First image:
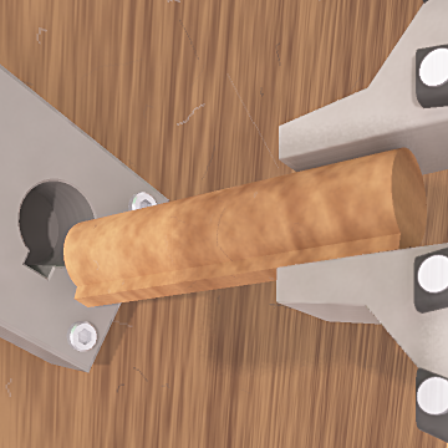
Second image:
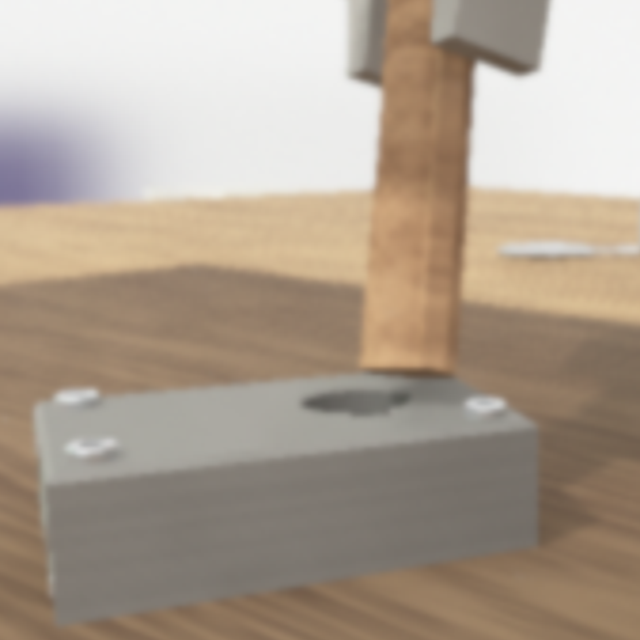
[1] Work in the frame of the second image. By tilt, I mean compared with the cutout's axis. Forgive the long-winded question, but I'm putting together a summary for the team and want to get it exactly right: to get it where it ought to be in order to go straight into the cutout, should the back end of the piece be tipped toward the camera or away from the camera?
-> Toward

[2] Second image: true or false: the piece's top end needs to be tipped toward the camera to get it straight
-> true

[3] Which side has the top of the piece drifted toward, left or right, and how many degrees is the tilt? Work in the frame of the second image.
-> Right, 5.6°

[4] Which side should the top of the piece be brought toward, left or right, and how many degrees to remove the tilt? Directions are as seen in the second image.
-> Left, 5.6°

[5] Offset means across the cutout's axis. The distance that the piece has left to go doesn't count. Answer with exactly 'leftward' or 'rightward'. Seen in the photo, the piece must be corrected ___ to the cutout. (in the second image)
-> leftward

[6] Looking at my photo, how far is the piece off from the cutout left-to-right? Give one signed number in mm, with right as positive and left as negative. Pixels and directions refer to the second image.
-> +7 mm
